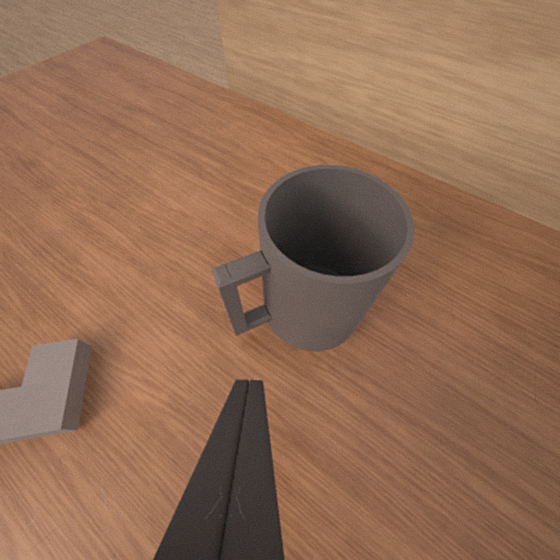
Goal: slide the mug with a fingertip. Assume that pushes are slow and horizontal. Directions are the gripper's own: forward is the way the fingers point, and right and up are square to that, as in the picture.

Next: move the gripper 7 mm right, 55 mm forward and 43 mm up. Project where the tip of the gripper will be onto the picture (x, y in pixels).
(270, 266)

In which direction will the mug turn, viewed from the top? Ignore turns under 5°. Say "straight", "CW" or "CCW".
CW

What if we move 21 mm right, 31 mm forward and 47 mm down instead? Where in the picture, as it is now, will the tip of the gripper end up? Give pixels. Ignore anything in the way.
(286, 409)

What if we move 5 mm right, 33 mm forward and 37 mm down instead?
(262, 394)

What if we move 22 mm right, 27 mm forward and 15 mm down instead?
(290, 372)

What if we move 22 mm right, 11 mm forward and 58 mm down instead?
(287, 449)

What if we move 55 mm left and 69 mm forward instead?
(183, 314)

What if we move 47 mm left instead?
(154, 382)
